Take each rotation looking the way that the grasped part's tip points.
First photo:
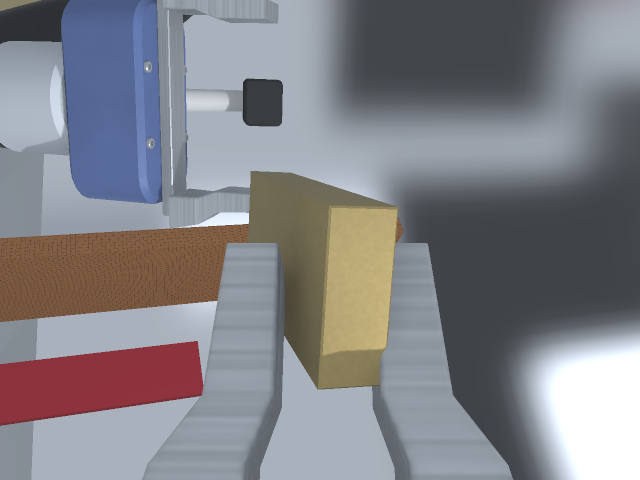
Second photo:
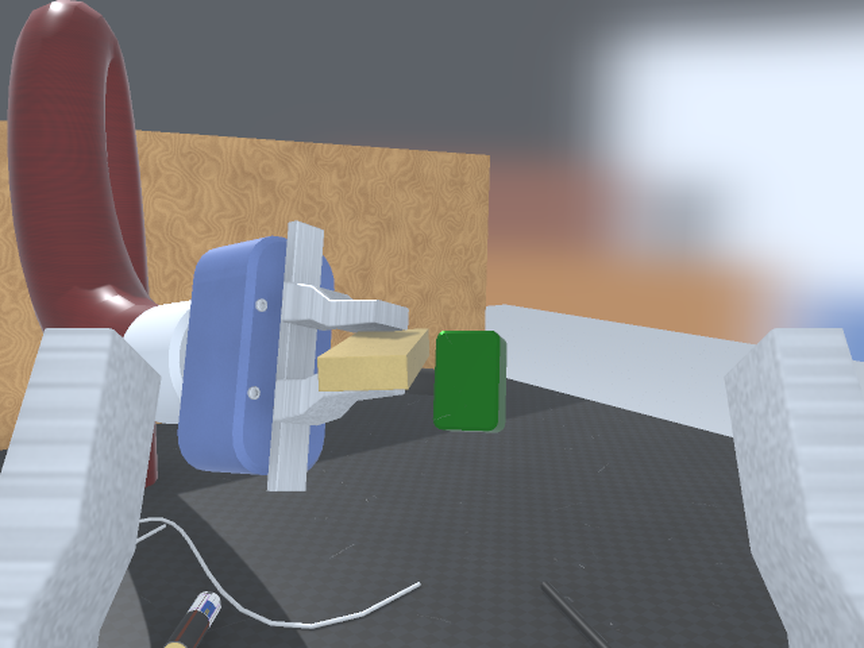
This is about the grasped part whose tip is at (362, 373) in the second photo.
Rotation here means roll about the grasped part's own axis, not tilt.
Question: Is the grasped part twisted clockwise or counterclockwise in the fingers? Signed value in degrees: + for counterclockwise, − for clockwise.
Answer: -4
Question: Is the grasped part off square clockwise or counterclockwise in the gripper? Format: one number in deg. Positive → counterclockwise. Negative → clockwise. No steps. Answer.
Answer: -4
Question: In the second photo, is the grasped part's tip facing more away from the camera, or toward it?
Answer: toward
